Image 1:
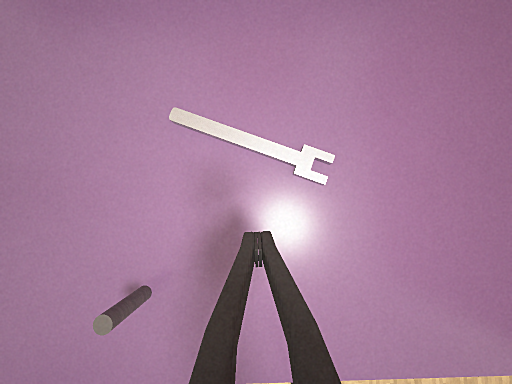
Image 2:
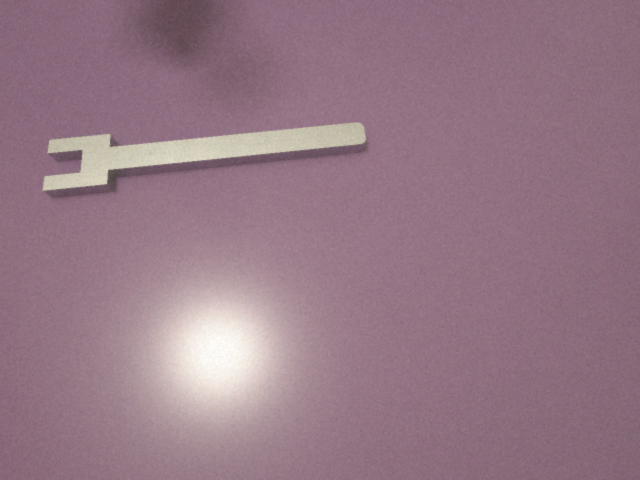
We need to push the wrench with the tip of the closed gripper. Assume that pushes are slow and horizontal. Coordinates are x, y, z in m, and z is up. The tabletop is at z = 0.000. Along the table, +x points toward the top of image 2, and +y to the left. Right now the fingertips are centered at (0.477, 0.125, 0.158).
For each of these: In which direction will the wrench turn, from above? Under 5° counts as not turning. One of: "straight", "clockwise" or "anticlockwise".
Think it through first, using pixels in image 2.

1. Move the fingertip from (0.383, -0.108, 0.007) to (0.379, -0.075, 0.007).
Center of mass: (195, 154)
Path: (390, 134) to (353, 137)
The line of the push goes through the center of mass.
That leaves almost no lever to turn it.
Answer: straight
